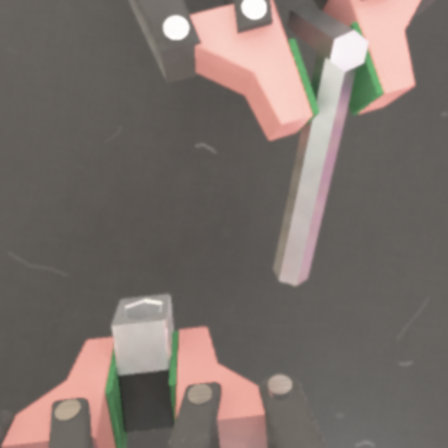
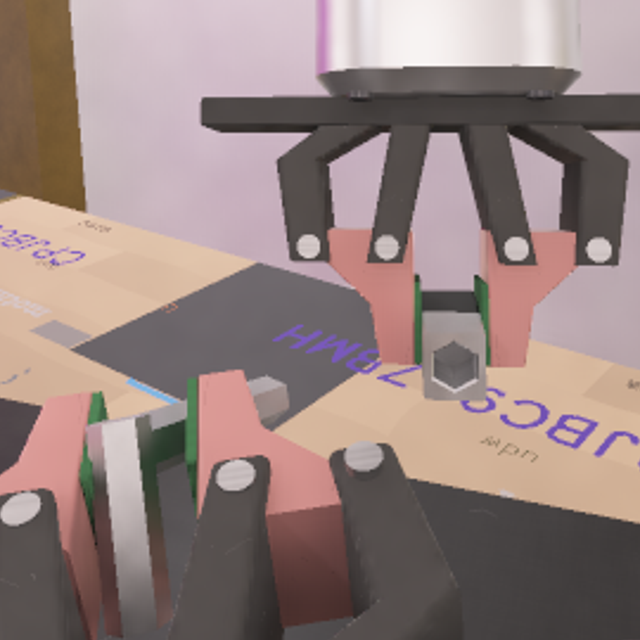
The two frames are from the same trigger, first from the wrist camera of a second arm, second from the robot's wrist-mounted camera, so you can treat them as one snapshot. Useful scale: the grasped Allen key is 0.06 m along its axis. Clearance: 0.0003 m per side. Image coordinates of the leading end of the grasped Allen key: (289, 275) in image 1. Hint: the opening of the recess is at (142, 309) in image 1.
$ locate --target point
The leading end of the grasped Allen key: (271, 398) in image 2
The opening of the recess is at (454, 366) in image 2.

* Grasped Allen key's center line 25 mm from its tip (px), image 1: (310, 182)
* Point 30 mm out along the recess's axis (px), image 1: (127, 174)
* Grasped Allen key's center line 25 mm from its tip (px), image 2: (217, 418)
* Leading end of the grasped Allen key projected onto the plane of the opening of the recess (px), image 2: (272, 395)
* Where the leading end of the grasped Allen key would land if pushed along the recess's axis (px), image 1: (290, 280)
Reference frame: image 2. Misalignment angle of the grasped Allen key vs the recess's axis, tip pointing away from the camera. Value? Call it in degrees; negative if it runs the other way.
16
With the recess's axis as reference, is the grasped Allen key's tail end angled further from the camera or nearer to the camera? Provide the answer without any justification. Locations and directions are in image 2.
Nearer
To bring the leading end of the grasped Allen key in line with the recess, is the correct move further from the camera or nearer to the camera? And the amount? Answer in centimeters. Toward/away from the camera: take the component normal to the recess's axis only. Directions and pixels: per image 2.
1.00 cm nearer
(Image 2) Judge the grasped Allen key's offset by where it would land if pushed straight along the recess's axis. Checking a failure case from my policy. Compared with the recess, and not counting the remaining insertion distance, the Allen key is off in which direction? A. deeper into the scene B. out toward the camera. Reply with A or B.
A
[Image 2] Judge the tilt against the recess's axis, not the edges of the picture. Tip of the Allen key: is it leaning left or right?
Right.
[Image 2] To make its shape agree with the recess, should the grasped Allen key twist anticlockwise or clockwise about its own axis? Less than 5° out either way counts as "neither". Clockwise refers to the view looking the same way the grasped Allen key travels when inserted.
Clockwise
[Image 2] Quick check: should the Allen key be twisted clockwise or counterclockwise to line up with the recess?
clockwise
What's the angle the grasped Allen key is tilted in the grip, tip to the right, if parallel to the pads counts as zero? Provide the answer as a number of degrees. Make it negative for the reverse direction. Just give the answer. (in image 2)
20
